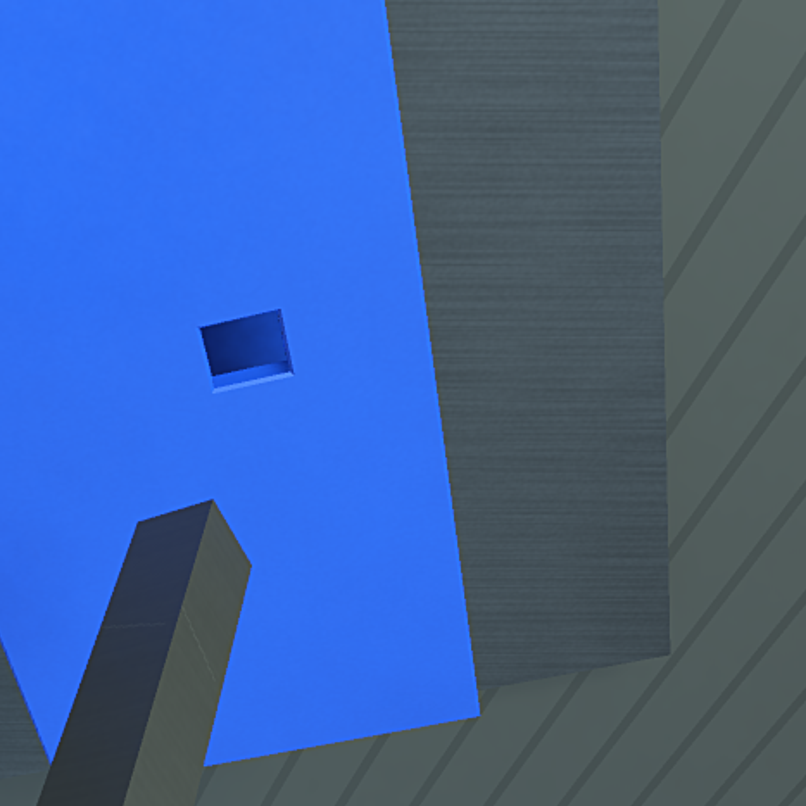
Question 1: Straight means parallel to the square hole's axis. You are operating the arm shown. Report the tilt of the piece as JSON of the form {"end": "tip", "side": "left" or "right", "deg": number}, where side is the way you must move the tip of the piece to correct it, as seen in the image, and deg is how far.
{"end": "tip", "side": "left", "deg": 15}
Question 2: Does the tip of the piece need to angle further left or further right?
Further left
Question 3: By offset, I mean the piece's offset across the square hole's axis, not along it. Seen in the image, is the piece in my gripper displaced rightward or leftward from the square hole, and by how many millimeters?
Leftward, 9 mm
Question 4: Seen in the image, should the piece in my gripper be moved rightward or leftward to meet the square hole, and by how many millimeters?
Rightward, 9 mm
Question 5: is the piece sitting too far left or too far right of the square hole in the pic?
too far left
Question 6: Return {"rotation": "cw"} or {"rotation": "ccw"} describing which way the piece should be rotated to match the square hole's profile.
{"rotation": "cw"}
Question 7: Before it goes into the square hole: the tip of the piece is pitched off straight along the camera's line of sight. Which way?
Away from the lens
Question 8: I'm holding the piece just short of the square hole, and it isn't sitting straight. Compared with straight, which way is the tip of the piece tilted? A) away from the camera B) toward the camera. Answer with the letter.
A
